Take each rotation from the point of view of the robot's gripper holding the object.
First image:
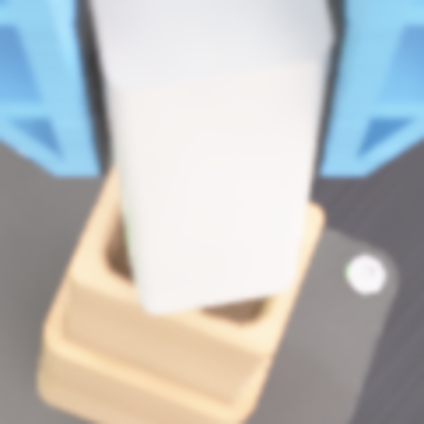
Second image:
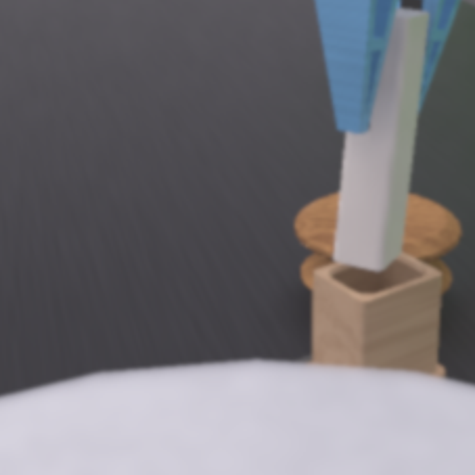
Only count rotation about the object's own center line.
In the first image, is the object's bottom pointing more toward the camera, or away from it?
Away
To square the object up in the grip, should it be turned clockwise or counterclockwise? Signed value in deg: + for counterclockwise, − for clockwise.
-10
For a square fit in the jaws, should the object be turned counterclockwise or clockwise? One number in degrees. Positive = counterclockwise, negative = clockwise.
-10
